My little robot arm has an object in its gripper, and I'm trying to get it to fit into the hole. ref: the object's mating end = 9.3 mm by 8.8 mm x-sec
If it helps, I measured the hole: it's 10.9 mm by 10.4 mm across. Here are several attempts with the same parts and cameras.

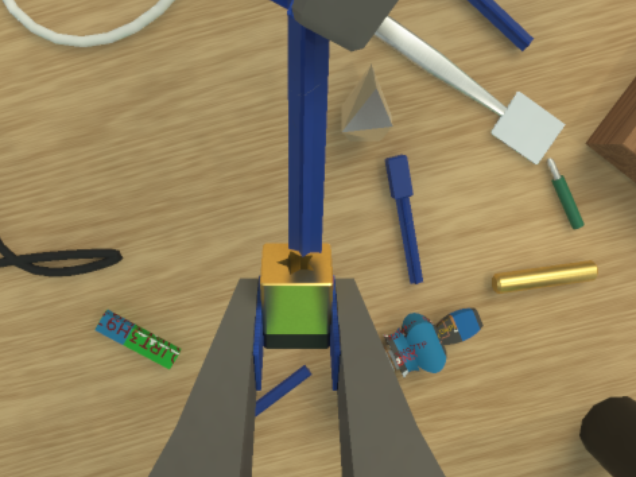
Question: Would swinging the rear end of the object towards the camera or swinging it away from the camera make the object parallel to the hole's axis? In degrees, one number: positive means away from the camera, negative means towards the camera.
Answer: -6

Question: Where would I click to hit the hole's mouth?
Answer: (296, 262)

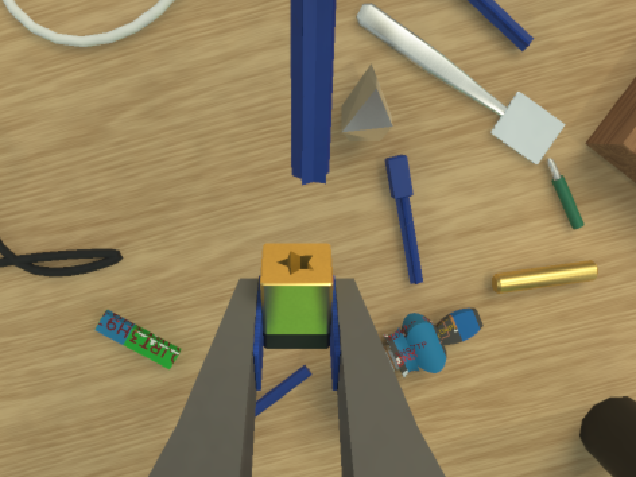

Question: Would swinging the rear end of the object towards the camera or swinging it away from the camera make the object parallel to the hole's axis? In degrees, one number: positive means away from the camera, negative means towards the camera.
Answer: -2

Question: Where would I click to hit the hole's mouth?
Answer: (296, 262)

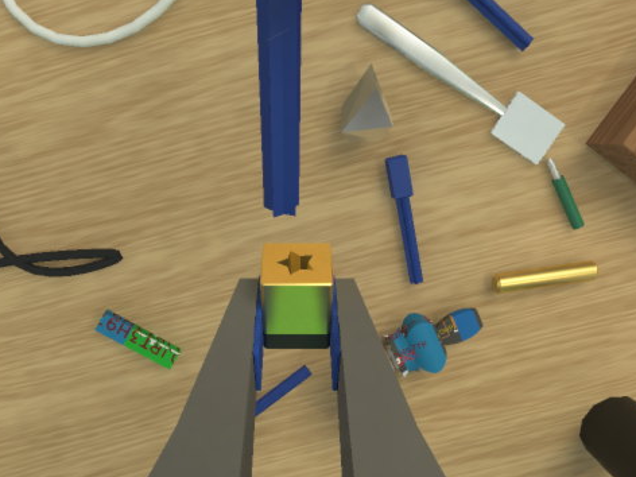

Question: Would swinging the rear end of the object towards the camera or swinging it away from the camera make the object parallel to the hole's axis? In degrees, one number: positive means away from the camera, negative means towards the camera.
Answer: 0

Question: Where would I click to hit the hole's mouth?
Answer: (296, 262)

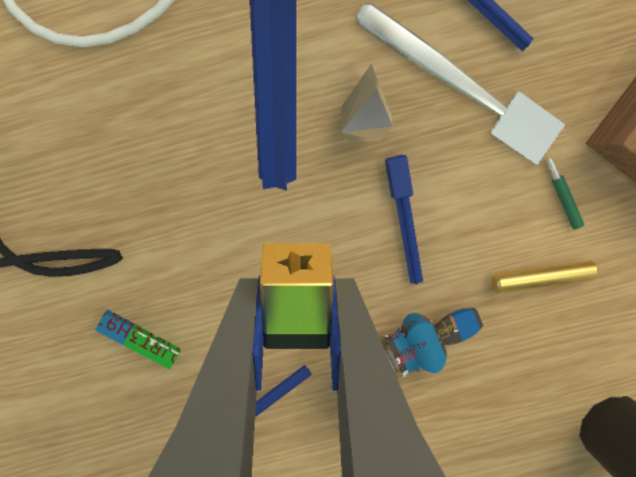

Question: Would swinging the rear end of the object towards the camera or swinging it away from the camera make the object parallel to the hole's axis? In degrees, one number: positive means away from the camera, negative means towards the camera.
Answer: 0

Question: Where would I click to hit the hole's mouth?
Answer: (296, 262)

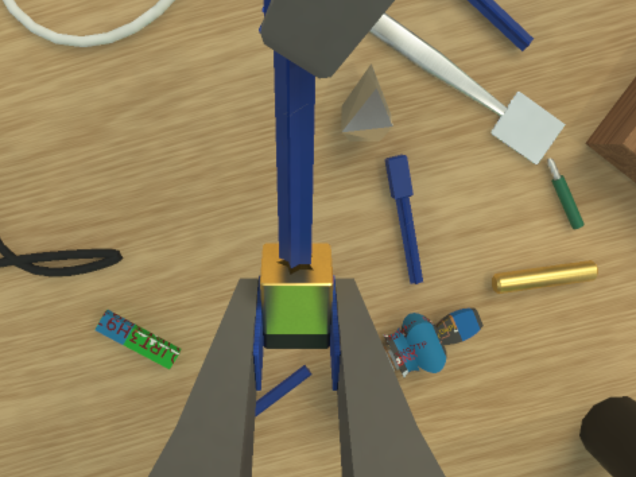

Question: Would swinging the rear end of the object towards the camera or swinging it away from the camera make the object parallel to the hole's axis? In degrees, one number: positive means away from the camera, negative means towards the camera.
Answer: 0

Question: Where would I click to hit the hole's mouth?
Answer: (296, 262)

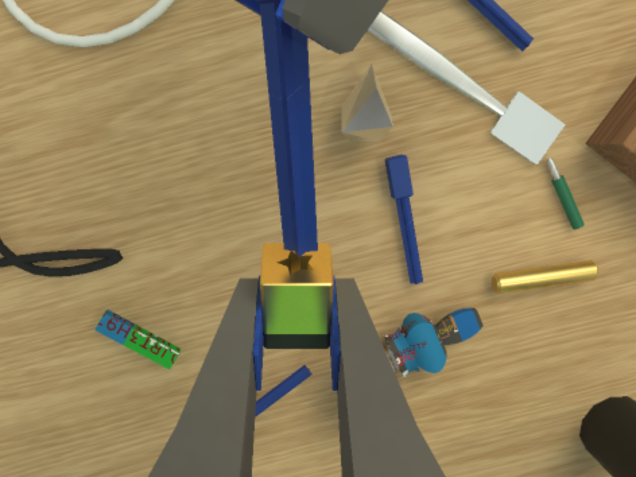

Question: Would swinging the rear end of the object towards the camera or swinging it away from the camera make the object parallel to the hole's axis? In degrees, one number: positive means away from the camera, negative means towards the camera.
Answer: 0

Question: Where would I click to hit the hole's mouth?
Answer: (296, 262)

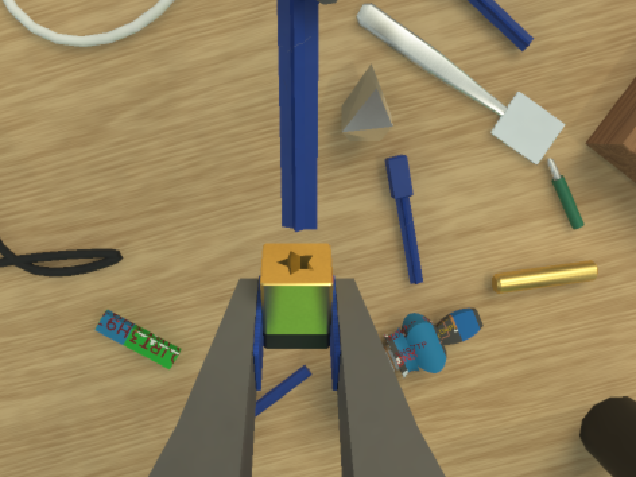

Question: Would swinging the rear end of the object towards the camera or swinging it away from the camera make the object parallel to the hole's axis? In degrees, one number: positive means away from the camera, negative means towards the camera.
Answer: -15

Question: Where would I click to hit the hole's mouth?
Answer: (296, 262)

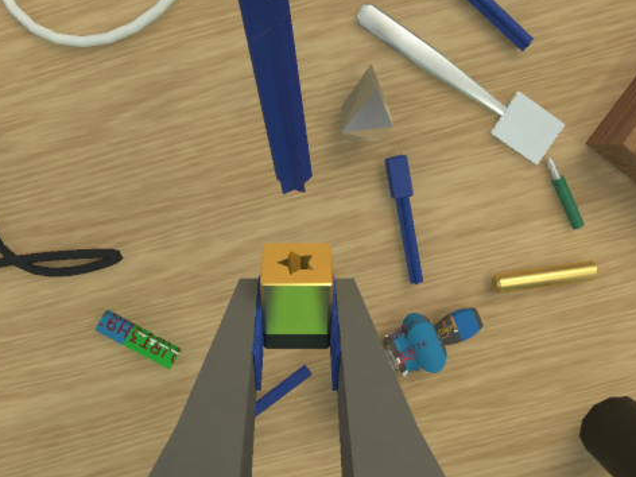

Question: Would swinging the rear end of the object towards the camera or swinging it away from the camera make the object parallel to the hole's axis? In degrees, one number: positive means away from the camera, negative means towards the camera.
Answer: 17

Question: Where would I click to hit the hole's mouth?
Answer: (296, 262)
